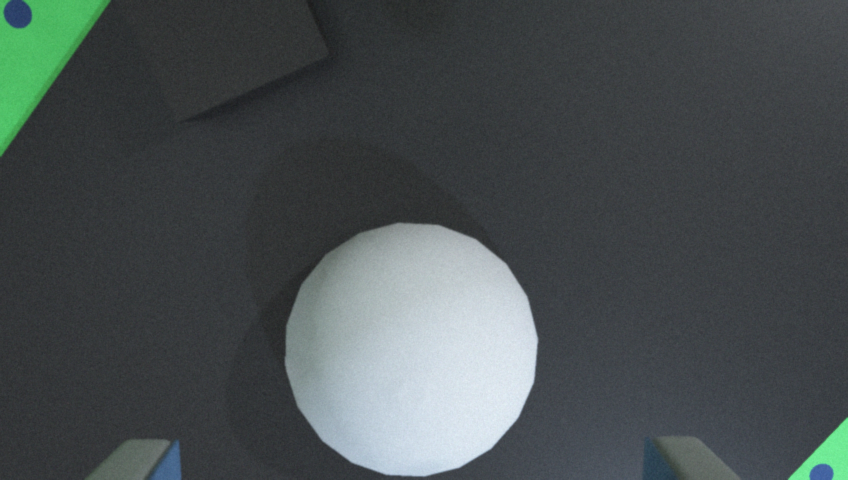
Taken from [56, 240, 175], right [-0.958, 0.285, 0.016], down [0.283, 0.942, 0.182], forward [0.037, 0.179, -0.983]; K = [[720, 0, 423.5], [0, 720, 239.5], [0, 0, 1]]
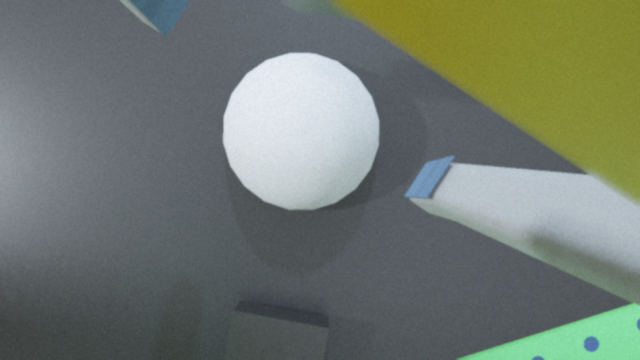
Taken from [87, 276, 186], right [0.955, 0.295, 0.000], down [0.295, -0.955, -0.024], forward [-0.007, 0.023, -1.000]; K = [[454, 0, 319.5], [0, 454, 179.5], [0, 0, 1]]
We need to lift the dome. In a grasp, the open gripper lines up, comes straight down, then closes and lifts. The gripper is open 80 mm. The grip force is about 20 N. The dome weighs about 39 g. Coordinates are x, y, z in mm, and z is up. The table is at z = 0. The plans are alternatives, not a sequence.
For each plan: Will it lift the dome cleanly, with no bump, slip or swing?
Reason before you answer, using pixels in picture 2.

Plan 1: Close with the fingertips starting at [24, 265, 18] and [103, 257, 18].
Open fingertips: [146, 167] and [345, 252]
Their height above the table: 18 mm
Way in: clear.
Between the pads: nothing. They close 5 mm to the side of it.
Answer: No

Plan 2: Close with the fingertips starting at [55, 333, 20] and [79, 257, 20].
Open fingertips: [281, 16] and [281, 234]
Their height above the table: 20 mm
Way in: clear.
The fingers overlap it by 11 mm from their tips.
They meet a corner or a slope.
That's too steep for friction to hold.
Answer: No
